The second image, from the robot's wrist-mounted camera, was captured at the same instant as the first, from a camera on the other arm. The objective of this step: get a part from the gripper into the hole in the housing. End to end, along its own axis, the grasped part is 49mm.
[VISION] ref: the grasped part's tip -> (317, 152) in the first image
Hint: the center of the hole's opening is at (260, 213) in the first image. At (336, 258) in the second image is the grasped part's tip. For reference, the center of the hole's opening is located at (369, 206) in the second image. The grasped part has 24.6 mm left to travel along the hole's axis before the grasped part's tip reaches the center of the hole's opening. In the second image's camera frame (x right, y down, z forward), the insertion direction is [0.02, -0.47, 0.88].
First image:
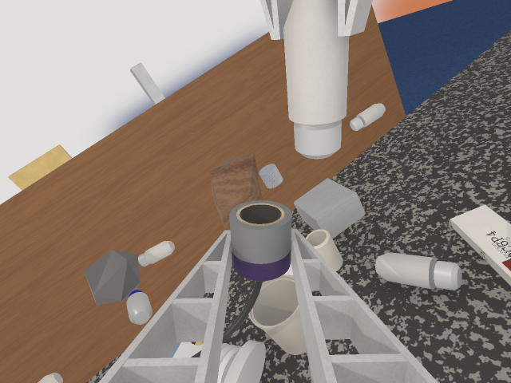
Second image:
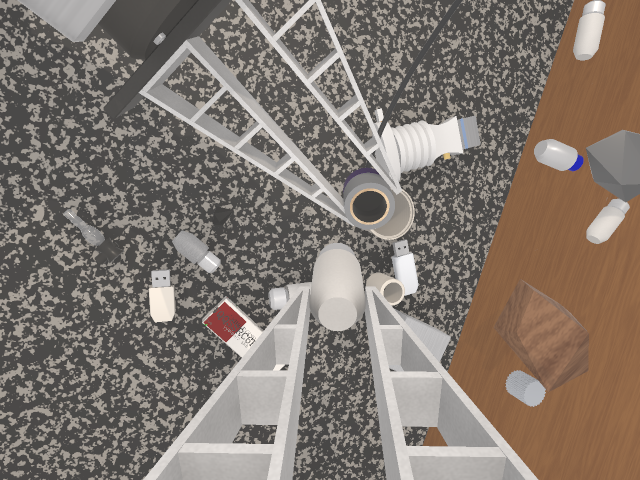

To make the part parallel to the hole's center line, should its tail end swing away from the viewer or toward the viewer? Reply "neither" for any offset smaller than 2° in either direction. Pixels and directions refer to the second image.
Away

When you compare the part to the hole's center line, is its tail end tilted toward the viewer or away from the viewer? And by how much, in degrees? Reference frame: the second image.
Toward, 9°

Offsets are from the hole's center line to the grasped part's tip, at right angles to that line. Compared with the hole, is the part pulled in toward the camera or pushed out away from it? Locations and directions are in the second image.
Pushed out

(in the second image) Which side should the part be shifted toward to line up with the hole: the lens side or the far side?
the lens side

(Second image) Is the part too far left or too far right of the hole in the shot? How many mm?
Left, 18 mm
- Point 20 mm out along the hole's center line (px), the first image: (259, 166)
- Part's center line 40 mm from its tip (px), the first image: (315, 31)
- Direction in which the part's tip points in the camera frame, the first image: [0.11, 0.86, 0.50]
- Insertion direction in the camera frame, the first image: [0.02, 0.92, 0.39]
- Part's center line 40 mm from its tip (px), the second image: (337, 301)
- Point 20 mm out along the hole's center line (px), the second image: (373, 224)
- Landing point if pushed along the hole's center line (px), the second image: (336, 233)
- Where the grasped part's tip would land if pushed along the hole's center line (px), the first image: (314, 211)

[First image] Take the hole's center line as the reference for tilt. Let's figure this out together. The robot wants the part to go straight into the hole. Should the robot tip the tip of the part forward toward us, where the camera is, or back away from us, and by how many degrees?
Forward toward us, 7 degrees.

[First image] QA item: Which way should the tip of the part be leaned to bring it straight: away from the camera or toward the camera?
The tip should be leaned 7° toward the camera.
